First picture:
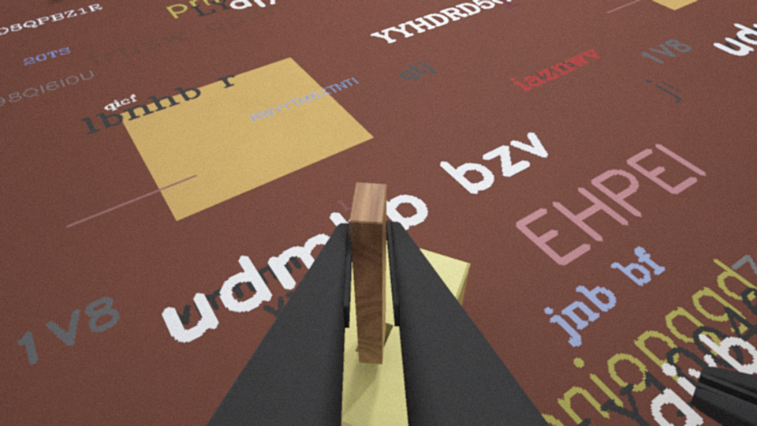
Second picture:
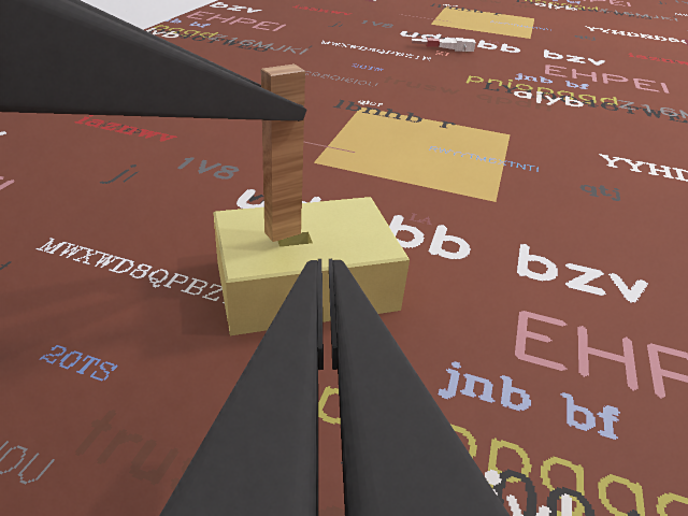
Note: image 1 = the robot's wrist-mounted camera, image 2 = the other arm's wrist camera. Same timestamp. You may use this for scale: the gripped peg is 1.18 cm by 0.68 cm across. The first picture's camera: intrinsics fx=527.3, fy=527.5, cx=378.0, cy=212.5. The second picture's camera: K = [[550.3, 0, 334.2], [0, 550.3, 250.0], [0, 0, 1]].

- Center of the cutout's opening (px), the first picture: (374, 337)
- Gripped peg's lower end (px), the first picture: (372, 345)
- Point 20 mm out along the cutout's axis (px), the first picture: (373, 301)
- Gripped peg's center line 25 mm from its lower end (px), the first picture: (371, 298)
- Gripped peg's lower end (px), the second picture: (282, 233)
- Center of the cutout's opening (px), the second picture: (294, 239)
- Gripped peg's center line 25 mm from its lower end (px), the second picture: (282, 174)
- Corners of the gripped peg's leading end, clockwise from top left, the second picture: (264, 233), (292, 225), (301, 234), (272, 242)
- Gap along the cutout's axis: 4 mm
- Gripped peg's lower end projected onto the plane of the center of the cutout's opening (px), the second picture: (282, 242)
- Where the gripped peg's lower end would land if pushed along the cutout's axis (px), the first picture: (372, 352)

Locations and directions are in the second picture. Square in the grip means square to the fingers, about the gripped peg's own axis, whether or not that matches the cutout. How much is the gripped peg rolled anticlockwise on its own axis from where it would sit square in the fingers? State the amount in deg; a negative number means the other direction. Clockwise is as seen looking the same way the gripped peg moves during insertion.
-7

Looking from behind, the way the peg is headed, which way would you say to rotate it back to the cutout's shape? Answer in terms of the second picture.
Clockwise.

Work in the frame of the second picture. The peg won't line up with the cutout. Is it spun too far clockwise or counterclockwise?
It's spun 17° too far counterclockwise.

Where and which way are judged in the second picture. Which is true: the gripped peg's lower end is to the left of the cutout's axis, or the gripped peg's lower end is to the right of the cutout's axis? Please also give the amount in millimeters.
4 mm left

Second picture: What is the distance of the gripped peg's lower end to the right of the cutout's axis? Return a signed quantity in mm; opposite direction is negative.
-4

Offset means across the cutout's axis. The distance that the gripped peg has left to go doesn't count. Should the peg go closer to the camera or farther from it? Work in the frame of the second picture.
Farther

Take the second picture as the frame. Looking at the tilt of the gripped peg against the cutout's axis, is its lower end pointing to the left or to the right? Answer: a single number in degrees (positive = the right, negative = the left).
0
